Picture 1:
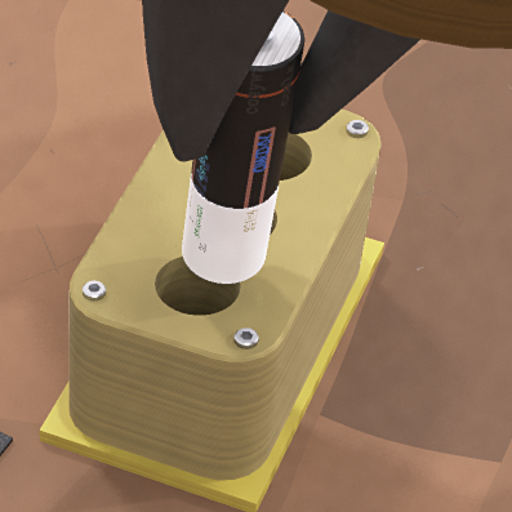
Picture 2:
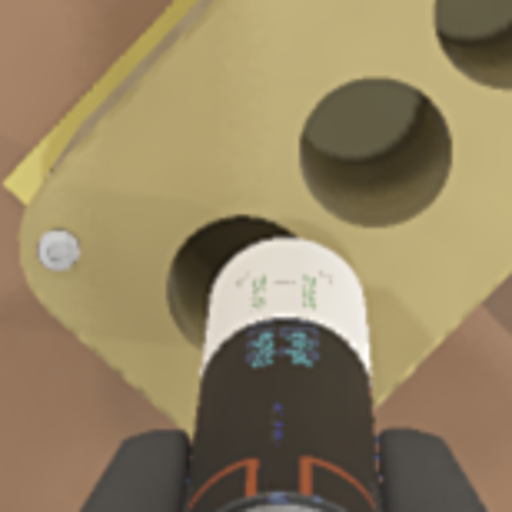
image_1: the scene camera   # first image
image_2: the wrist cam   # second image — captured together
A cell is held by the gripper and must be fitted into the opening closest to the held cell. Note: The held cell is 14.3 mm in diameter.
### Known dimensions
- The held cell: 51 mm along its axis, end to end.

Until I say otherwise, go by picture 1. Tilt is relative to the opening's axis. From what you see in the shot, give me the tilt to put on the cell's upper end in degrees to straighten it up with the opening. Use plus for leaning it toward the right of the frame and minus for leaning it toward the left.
-2°
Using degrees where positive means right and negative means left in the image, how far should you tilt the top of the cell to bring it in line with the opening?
-2°
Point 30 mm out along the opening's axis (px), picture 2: [234, 387]
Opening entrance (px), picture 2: [242, 289]
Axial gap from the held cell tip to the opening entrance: 0.0065 m
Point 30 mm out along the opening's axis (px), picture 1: [208, 152]
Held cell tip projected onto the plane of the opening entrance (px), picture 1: [221, 279]
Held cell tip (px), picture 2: [287, 309]
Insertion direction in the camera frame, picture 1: [0.04, 0.63, 0.77]
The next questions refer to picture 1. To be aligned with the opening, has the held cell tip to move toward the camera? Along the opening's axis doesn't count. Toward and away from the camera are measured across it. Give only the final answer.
Yes
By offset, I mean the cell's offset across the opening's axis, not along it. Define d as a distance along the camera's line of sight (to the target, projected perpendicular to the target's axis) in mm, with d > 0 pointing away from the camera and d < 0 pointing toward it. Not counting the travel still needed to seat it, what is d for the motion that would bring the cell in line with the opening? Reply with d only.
-1.7
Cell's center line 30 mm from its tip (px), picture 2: [284, 455]
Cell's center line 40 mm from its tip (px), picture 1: [249, 83]
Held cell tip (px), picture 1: [223, 252]
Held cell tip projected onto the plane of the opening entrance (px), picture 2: [287, 291]
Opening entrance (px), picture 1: [197, 284]
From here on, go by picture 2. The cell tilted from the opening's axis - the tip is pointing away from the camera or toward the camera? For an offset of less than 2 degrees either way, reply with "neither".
Toward
